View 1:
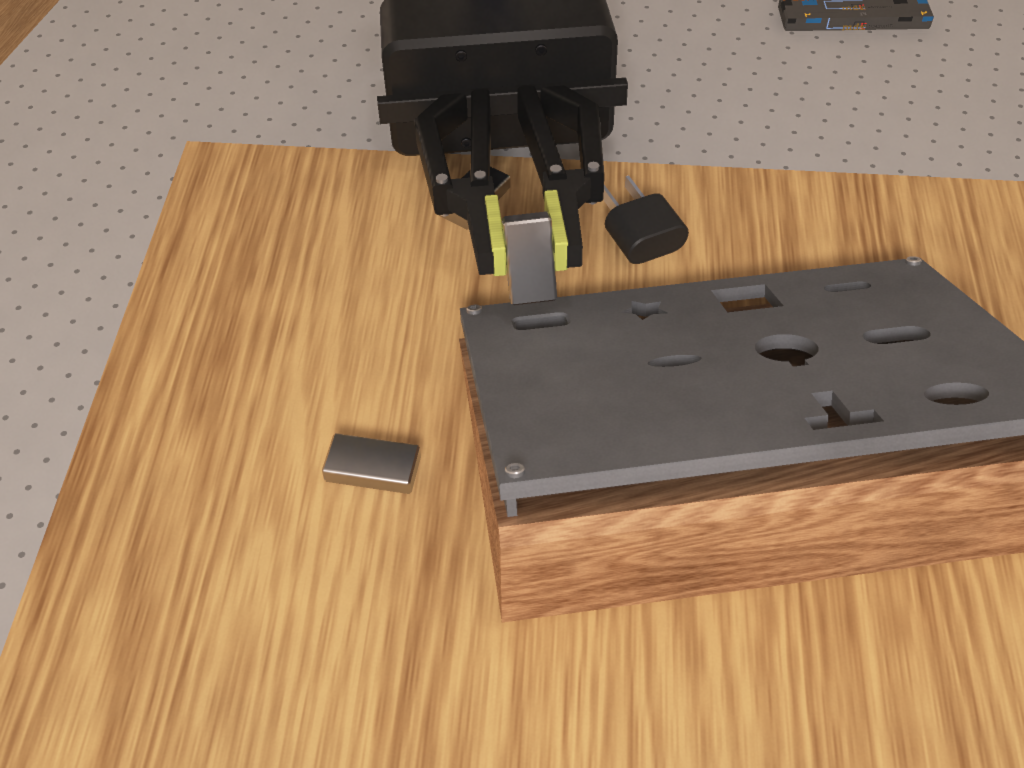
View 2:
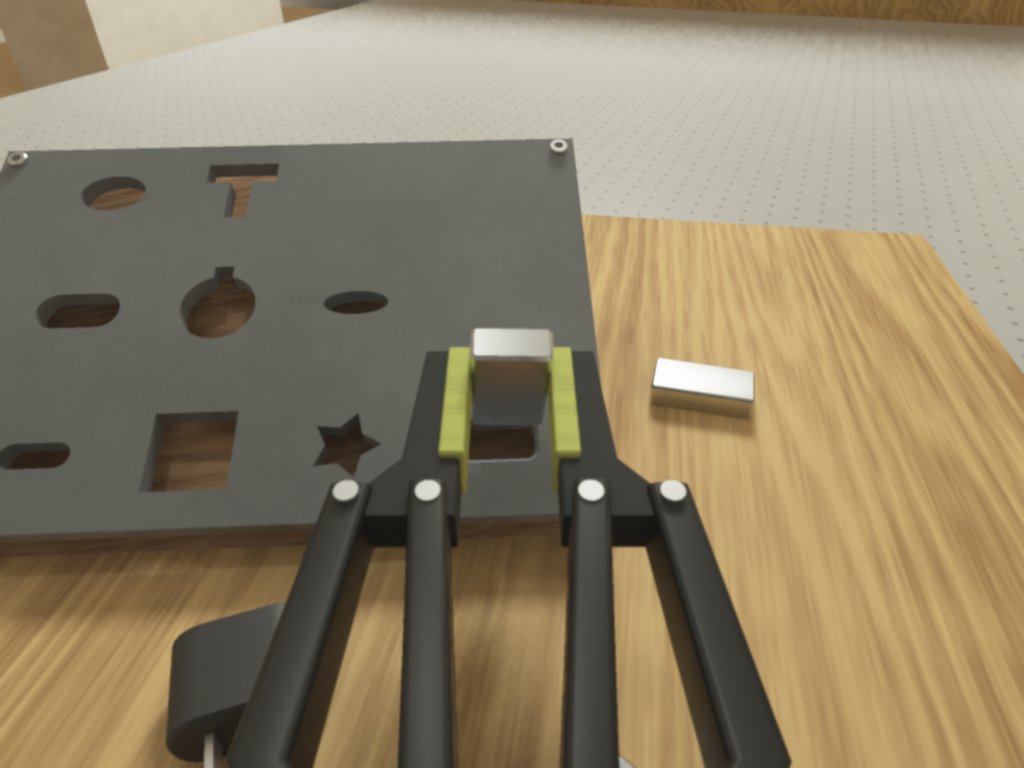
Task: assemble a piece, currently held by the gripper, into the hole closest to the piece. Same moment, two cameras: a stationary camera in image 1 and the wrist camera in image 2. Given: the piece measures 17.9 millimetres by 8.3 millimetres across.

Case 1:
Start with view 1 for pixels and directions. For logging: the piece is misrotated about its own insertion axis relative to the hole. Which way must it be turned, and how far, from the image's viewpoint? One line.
counterclockwise 2 degrees

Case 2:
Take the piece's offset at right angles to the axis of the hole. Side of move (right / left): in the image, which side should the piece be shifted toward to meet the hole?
Right

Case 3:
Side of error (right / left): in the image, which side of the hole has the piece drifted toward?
Left

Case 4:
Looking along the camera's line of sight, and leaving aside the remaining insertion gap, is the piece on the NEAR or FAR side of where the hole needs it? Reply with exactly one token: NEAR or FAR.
NEAR

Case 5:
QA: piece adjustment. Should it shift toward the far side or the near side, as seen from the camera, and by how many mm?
Far side, 3.4 mm

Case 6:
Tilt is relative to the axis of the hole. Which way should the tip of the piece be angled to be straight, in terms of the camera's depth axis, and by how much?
Toward the camera, 2°
